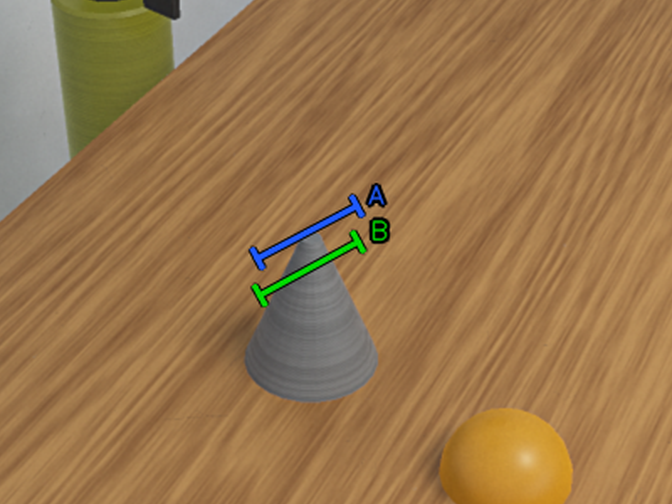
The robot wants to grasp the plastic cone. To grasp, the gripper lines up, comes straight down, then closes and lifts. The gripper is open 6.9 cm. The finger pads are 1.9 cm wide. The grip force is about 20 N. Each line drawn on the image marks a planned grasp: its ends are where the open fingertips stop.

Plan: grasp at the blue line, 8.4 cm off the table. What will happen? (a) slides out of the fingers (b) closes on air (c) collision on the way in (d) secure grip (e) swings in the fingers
b
